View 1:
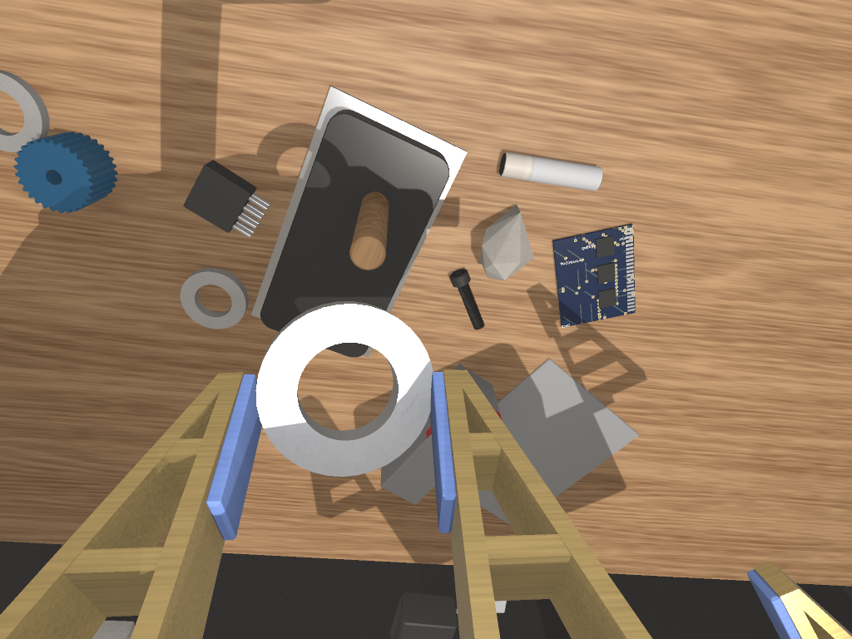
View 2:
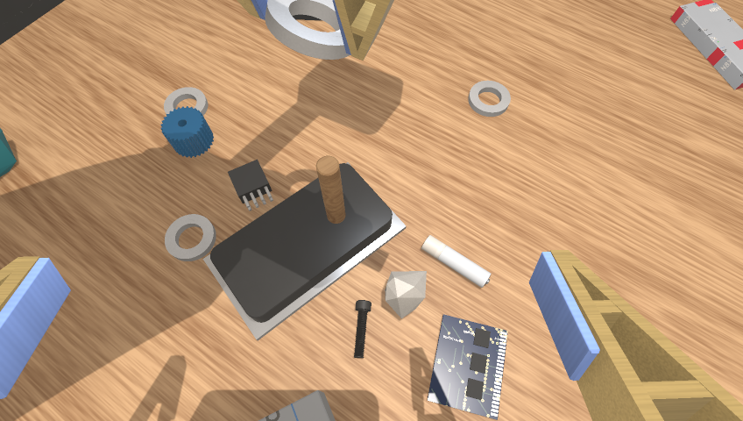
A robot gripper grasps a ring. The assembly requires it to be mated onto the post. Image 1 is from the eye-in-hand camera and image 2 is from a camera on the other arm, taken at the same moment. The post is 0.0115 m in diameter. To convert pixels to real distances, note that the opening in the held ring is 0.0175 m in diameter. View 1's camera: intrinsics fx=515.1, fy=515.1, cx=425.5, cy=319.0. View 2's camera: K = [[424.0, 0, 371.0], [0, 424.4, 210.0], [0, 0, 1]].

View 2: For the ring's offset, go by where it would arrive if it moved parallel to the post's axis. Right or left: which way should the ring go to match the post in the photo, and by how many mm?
Left, 2.7 mm
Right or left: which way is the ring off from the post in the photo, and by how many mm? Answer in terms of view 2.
Right, 2.7 mm
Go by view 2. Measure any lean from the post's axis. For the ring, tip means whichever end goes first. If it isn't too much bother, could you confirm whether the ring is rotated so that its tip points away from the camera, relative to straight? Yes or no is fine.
No
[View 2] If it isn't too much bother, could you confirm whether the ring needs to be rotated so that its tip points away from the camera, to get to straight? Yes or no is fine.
Yes
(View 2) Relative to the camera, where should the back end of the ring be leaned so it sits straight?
Toward the camera
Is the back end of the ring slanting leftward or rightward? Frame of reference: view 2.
It slants rightward.
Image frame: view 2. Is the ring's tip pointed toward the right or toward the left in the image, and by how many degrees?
Toward the left, 21°
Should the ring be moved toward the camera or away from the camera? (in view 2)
toward the camera
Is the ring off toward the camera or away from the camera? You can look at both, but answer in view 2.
away from the camera
